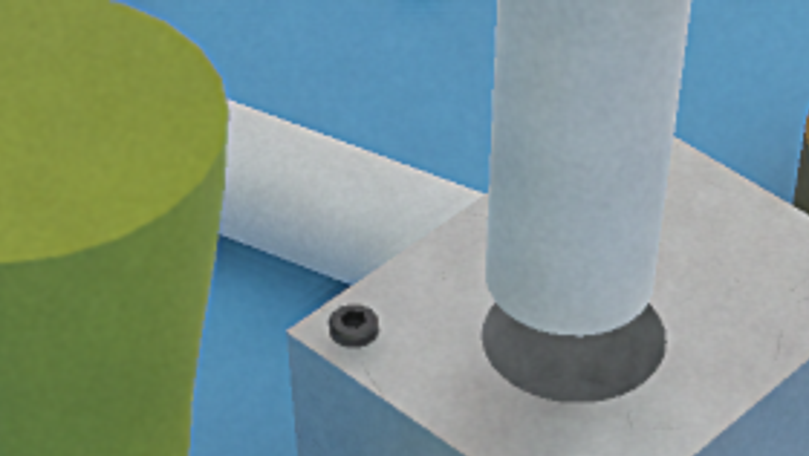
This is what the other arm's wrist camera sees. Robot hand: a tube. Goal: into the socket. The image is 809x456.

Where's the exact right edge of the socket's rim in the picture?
(666,342)
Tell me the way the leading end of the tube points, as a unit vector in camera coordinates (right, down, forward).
[-0.07, 0.60, 0.80]
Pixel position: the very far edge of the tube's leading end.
(573,220)
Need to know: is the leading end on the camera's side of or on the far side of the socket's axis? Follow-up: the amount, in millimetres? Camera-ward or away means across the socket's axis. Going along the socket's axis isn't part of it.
camera's side, 0.4 mm
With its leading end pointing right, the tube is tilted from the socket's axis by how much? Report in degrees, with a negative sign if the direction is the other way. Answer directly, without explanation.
-1
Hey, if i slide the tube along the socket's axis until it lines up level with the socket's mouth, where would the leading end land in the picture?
(566,338)
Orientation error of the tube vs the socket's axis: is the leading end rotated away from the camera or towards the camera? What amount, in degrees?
0°
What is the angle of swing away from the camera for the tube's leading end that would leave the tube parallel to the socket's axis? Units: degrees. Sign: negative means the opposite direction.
0
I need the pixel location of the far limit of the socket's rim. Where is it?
(577,274)
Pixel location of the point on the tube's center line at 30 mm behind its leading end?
(589,50)
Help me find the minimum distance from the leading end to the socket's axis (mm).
1.0 mm
